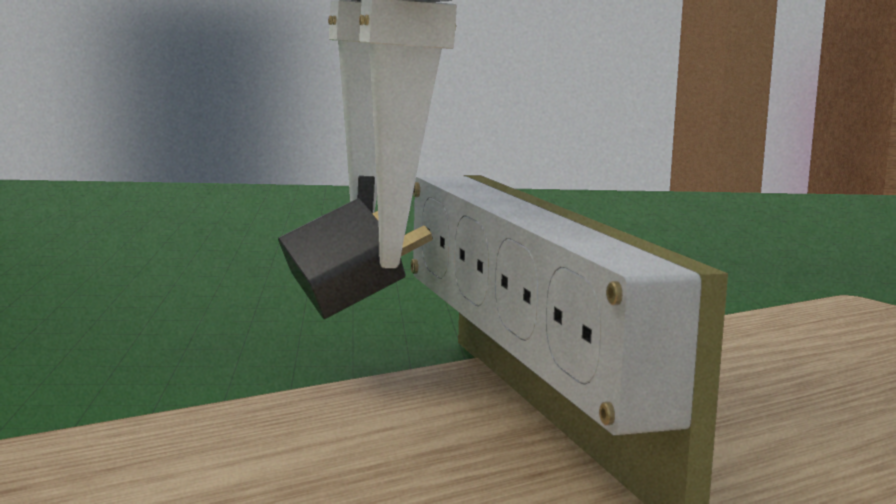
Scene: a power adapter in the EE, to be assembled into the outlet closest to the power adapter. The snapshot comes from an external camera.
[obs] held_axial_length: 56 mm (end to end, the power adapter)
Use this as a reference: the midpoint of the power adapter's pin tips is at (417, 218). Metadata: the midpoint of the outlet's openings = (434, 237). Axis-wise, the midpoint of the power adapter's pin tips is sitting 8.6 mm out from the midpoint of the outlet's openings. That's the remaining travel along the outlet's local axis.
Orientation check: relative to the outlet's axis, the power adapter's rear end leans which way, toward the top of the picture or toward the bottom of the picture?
Down

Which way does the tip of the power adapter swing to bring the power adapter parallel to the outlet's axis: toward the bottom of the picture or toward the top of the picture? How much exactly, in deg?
25 degrees down

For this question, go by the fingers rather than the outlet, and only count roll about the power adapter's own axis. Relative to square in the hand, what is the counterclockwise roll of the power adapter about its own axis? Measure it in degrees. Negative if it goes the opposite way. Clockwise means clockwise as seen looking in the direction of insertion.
-26

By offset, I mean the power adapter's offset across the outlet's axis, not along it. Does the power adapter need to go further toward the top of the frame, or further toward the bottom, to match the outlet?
Further toward the bottom

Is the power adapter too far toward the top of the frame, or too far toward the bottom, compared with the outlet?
Too far toward the top

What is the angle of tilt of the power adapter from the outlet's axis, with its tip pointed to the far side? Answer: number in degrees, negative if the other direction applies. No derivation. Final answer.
-1

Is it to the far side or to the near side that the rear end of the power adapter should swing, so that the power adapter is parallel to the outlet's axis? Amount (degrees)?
1 degree to the near side

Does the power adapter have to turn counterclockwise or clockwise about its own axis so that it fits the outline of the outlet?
Counterclockwise

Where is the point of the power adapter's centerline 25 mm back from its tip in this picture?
(366, 245)

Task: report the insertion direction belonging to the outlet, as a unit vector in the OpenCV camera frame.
[0.95, -0.03, 0.30]

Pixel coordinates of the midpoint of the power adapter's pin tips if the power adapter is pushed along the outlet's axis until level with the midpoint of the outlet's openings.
(436, 218)
